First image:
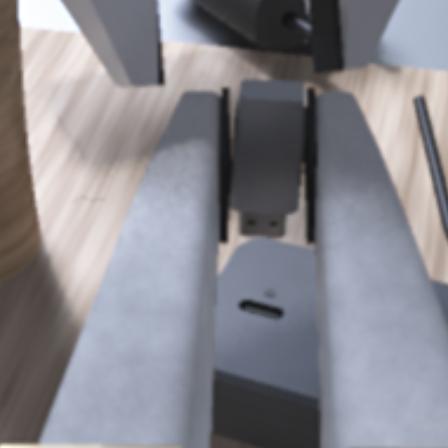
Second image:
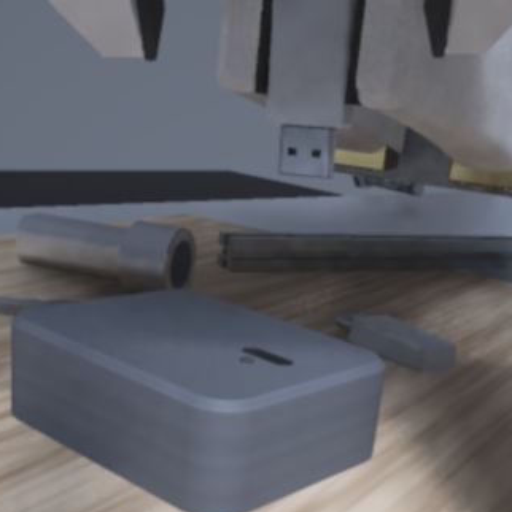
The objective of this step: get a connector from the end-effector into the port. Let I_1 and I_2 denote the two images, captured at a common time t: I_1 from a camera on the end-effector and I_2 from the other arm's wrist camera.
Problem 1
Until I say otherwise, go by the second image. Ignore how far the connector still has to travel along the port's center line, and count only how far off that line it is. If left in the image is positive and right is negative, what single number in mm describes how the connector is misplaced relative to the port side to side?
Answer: -2.6 mm

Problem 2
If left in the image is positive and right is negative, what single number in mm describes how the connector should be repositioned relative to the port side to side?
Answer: +2.6 mm

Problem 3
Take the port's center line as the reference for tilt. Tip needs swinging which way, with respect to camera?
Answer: Away from the camera.

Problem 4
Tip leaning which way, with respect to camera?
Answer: Toward the camera.

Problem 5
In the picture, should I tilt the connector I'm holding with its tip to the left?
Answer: Yes

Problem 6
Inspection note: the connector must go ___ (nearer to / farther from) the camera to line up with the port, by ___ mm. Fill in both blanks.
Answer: Nearer to, 7.7 mm

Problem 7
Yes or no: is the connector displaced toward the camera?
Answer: No

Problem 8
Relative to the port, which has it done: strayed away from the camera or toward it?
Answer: away
